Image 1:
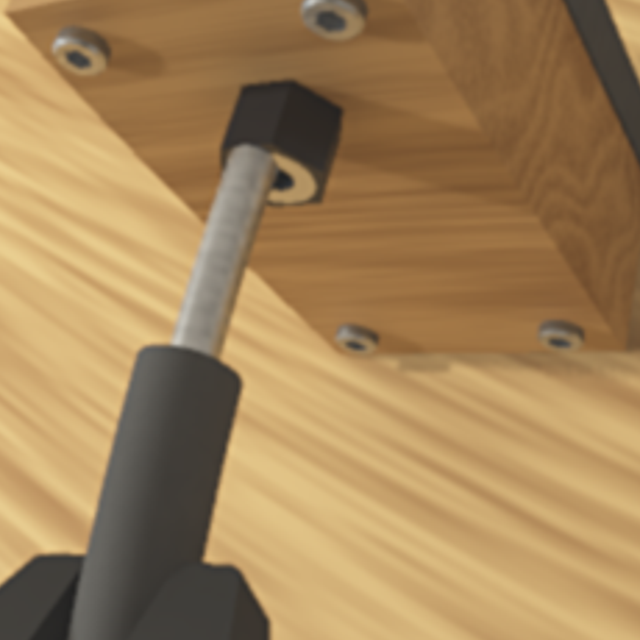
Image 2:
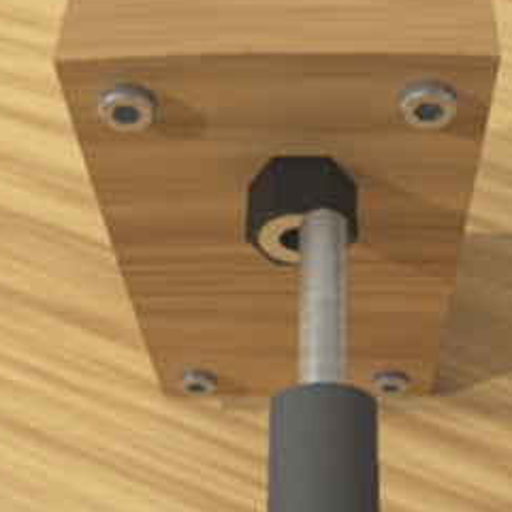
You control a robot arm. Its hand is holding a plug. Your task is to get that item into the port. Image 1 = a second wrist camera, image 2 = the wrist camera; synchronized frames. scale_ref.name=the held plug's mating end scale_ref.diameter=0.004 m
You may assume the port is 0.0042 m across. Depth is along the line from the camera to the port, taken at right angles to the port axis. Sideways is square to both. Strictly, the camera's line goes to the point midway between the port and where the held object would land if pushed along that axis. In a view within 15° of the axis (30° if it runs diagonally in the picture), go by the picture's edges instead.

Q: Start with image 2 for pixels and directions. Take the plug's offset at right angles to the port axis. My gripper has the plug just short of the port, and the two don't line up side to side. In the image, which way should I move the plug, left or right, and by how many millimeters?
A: Left, 1.9 mm
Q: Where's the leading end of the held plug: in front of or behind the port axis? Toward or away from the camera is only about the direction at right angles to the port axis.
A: in front
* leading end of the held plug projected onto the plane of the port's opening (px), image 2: (323, 206)
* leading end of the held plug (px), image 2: (323, 218)
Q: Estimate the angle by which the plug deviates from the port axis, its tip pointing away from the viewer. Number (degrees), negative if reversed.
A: +2
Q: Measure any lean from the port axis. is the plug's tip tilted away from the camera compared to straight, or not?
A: yes
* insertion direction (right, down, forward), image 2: [0.00, -0.92, 0.38]
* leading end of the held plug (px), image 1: (256, 154)
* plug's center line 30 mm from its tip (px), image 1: (150, 534)
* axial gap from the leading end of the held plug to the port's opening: 1.3 mm
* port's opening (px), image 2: (301, 239)
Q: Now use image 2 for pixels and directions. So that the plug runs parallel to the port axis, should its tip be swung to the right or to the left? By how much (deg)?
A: 0°
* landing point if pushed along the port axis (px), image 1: (261, 140)
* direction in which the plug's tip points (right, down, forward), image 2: [0.00, -0.91, 0.41]
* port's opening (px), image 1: (271, 177)
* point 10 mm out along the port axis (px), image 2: (299, 335)
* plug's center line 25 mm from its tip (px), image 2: (323, 492)
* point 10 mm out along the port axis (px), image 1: (238, 288)
